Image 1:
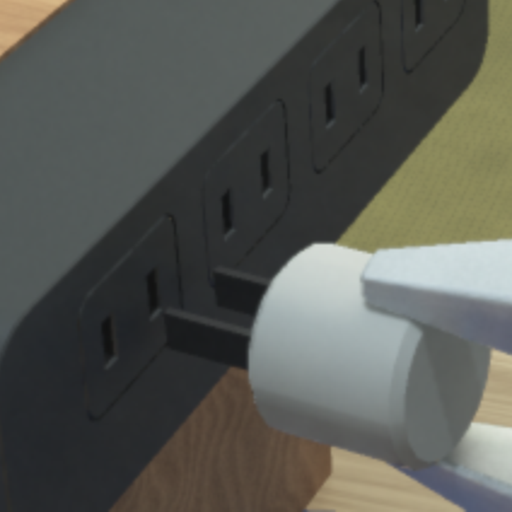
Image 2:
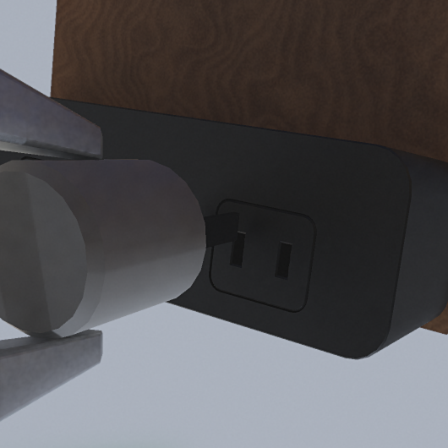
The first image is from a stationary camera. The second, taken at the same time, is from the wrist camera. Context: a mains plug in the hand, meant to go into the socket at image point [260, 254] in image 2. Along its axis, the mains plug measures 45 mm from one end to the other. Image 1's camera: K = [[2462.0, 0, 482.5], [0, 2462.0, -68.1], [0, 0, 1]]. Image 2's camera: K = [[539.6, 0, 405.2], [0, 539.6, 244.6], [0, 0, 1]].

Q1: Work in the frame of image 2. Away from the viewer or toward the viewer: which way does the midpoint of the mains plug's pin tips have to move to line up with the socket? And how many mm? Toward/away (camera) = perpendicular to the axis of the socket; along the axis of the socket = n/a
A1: Toward, 10.4 mm
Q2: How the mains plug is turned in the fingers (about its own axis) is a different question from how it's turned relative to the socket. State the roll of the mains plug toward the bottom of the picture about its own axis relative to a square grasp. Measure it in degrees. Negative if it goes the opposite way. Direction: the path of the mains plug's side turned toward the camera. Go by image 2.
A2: 13
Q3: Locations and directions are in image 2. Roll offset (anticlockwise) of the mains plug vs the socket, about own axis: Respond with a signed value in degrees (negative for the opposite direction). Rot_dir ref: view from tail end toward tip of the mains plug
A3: -2
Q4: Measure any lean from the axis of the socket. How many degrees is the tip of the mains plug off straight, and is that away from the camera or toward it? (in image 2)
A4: 4°, away from the camera
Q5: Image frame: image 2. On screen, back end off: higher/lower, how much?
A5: Lower, 5°
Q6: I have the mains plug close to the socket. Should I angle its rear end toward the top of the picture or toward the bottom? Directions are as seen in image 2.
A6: Top
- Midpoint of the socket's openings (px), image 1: (132, 316)
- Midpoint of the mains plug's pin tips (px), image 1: (191, 306)
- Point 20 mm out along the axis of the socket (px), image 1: (253, 348)
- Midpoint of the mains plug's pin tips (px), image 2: (212, 220)
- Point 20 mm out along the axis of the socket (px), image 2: (194, 263)
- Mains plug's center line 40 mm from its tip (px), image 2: (53, 248)
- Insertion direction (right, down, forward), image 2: [0.38, -0.07, 0.92]
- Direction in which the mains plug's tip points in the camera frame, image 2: [0.29, -0.16, 0.94]
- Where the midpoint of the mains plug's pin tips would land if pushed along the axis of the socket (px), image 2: (220, 219)
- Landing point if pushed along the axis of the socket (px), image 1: (177, 302)
